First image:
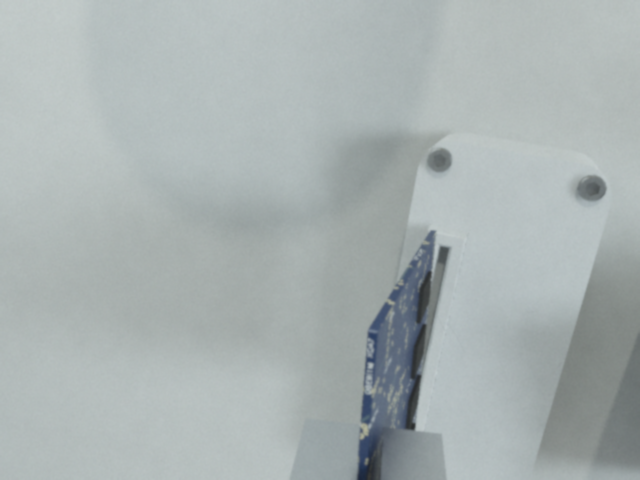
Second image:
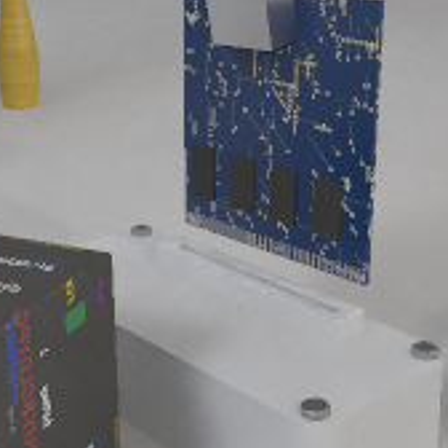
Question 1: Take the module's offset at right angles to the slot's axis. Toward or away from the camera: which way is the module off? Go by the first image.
Toward the camera
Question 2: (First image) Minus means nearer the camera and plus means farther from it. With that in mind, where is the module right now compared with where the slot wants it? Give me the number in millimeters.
-7.0 mm
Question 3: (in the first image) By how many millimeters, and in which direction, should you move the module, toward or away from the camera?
7.0 mm away from the camera
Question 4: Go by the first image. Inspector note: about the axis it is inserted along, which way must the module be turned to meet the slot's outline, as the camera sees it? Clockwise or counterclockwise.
clockwise
